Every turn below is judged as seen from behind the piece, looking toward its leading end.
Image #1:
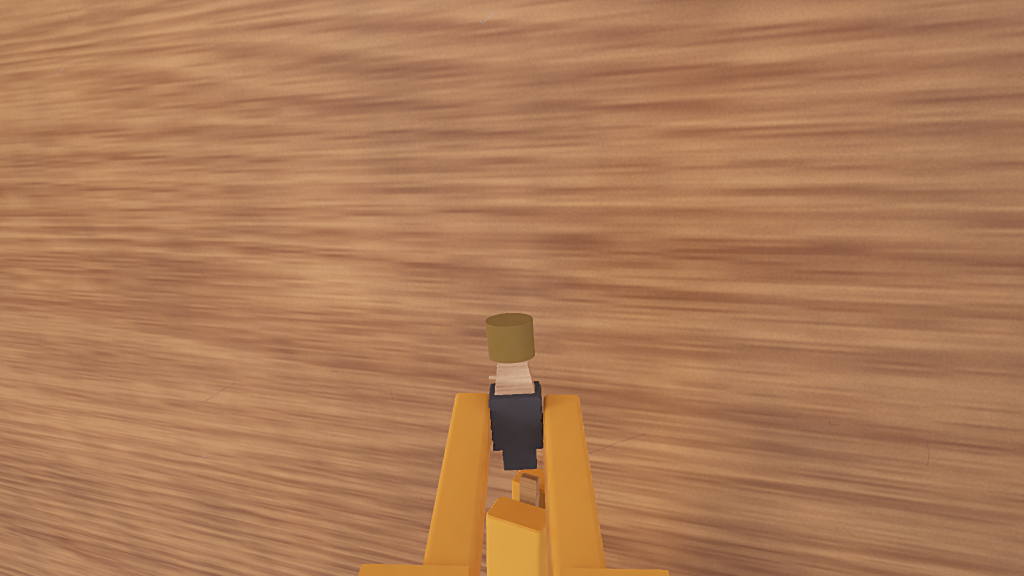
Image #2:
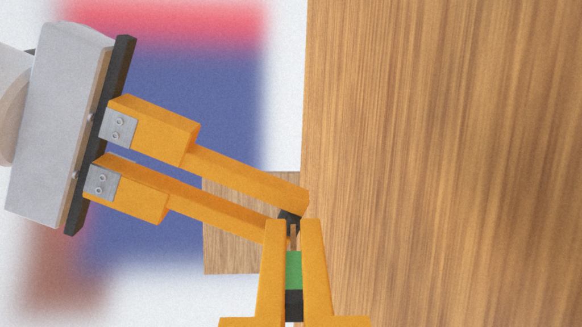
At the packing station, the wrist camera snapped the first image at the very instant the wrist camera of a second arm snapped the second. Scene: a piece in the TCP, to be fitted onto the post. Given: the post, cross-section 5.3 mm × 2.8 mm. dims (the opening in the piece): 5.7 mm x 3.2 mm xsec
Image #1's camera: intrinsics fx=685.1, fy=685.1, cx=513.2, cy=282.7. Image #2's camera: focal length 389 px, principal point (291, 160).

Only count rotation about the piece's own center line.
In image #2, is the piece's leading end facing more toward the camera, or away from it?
toward
